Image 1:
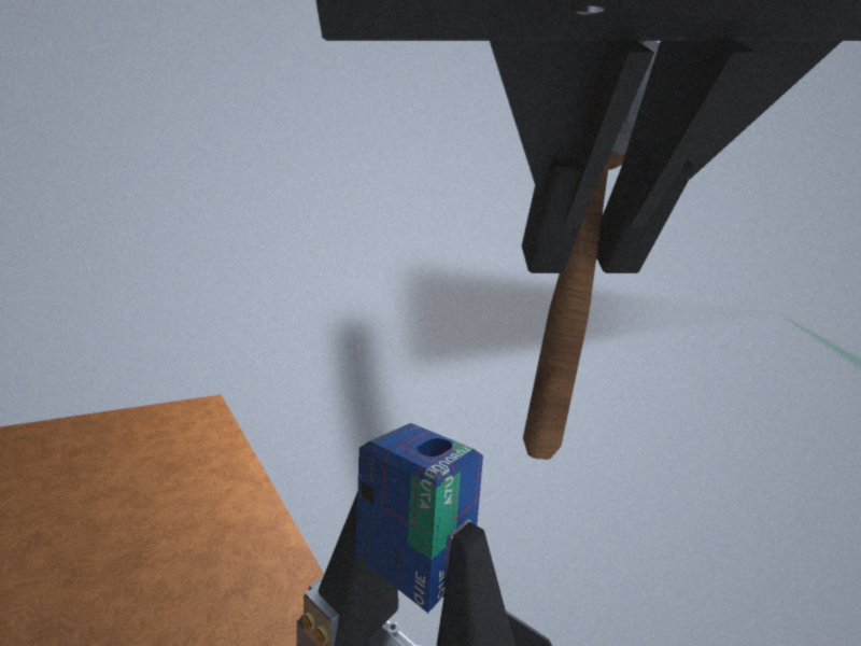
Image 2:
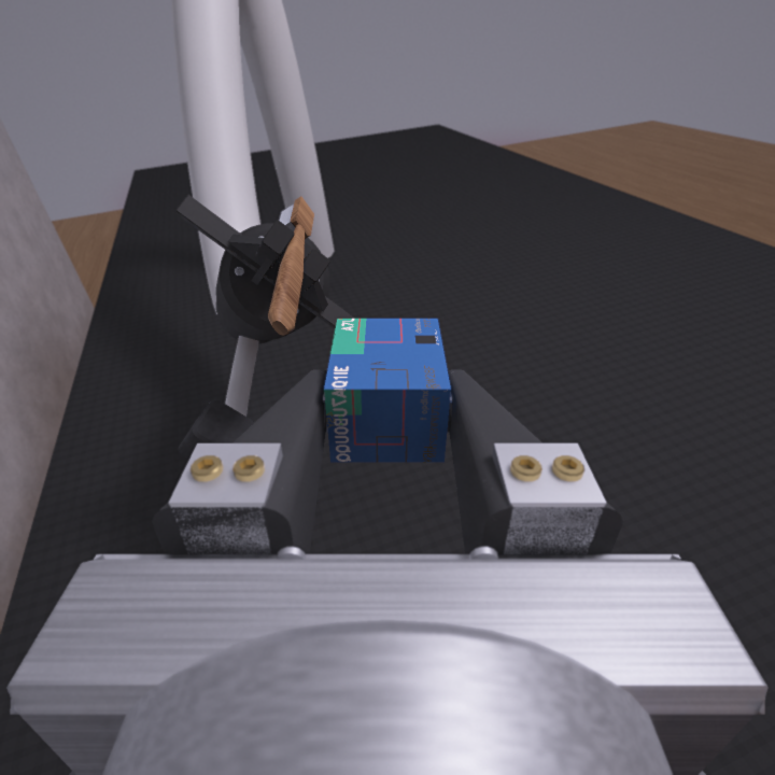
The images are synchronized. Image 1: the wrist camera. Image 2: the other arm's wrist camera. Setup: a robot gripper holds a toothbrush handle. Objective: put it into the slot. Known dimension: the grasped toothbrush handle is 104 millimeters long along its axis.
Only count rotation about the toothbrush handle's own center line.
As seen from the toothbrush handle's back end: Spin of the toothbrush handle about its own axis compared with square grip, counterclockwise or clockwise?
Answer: counterclockwise
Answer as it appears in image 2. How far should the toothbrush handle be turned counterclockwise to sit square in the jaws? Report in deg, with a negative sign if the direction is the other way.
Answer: 21
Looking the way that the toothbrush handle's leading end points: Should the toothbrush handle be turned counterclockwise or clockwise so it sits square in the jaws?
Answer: clockwise
